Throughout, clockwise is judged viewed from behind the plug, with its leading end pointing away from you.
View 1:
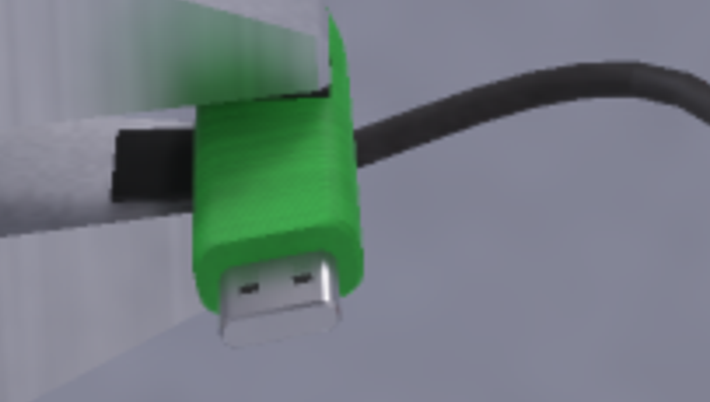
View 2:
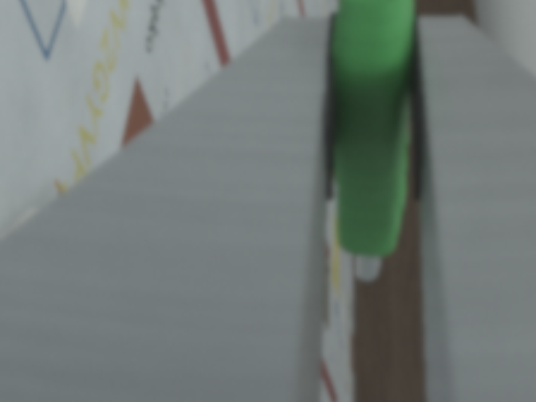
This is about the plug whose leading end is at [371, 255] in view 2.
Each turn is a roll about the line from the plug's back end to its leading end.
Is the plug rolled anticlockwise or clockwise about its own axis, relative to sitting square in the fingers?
clockwise
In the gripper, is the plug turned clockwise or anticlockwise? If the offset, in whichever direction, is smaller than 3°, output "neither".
clockwise
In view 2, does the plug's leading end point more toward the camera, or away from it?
away
